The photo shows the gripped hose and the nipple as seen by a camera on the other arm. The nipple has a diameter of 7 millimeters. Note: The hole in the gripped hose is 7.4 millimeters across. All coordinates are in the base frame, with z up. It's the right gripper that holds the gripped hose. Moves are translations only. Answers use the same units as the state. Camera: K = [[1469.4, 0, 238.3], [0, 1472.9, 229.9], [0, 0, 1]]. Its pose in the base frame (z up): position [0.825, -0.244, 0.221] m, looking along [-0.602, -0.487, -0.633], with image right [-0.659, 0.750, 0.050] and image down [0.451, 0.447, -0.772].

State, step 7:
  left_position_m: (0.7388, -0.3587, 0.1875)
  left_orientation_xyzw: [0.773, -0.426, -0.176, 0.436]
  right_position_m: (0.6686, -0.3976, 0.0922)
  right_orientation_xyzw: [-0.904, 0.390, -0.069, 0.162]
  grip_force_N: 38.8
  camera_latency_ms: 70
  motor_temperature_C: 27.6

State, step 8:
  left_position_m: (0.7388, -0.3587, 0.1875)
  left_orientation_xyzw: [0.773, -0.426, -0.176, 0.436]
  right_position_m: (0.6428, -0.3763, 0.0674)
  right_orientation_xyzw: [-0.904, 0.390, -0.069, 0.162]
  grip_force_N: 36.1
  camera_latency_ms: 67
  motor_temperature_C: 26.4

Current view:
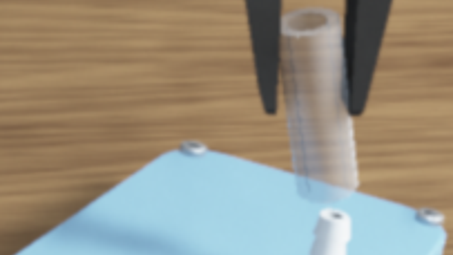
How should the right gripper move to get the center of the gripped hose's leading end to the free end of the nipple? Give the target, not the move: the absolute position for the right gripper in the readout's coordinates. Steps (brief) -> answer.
Now at (0.6428, -0.3763, 0.0674)
Move by (0.0029, 0.0044, -0.0025)
x: 0.6428 + 0.0029 = 0.6457
y: -0.3763 + 0.0044 = -0.3719
z: 0.0674 - 0.0025 = 0.0649
Final answer: (0.6457, -0.3719, 0.0649)
